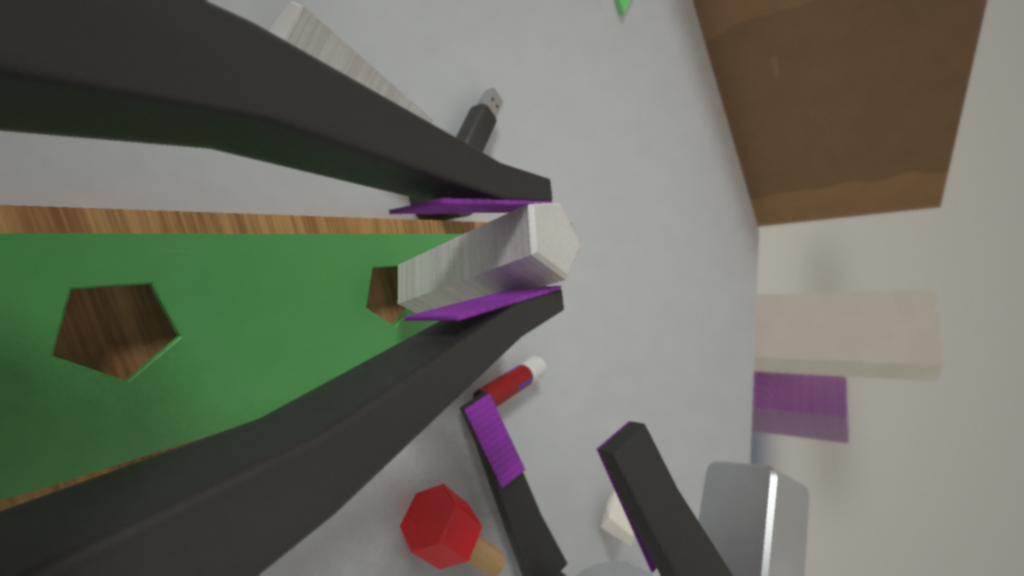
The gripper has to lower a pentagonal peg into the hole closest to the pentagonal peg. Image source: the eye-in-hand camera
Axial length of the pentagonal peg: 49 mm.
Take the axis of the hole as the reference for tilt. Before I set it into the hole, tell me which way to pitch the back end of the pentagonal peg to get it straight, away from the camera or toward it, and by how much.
Away from the camera by 7°

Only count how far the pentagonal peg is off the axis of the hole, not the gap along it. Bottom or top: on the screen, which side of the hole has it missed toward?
top

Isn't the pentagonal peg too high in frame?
Yes

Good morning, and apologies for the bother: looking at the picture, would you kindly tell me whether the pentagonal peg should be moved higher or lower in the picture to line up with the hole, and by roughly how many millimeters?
Lower, by 0.9 mm

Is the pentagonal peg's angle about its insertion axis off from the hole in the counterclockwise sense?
Yes.

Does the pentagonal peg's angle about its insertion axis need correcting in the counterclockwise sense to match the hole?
No.

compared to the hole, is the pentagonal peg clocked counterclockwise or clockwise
counterclockwise

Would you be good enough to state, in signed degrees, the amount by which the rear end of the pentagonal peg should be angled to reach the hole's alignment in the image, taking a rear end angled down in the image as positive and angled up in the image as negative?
+11°

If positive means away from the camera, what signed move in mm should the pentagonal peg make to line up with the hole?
-1.2 mm

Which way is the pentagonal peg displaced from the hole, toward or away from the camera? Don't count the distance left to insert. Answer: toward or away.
away
